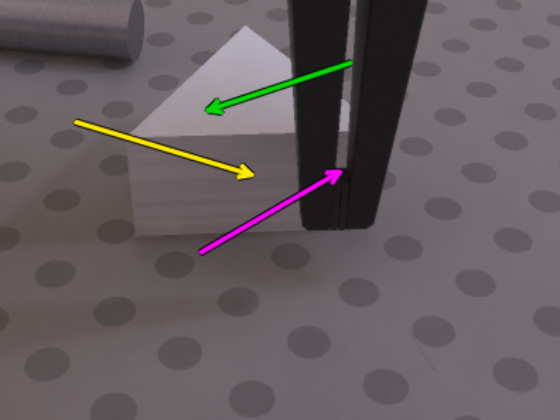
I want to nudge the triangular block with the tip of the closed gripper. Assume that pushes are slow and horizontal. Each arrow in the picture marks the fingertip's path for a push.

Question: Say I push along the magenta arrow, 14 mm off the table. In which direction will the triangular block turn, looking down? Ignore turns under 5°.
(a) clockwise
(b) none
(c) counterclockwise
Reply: c
